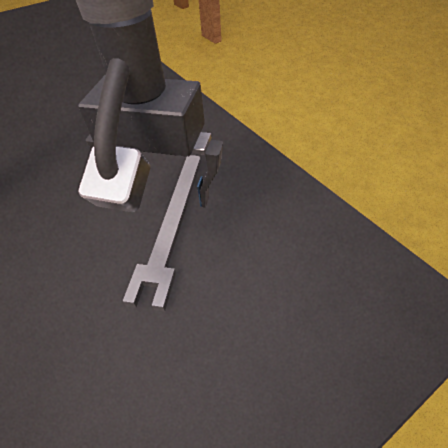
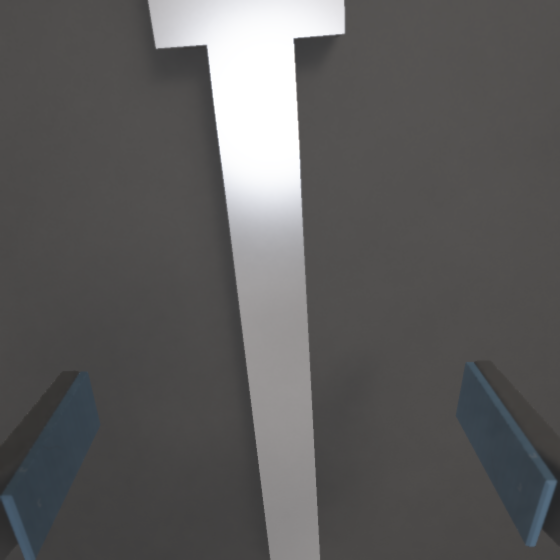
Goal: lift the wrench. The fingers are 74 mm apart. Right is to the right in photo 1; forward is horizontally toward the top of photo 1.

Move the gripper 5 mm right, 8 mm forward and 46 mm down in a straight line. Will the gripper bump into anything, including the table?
Yes
